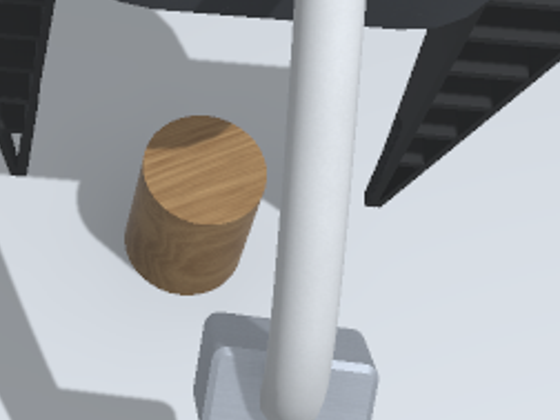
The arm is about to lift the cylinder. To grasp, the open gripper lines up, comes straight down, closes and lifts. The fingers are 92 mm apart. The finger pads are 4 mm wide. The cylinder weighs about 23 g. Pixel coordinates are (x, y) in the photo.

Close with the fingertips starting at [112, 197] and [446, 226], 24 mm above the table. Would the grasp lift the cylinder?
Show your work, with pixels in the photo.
Way in: clear.
The fingers overlap it by 20 mm from their tips.
Width at the pads: 33 mm
Once gripped, the pads press on it head-on.
Weight: about 23 g
Center of mass: [193, 206], 1 mm horizontally from the middle of where it's gripped
The pads can hold that.
Answer: Yes.
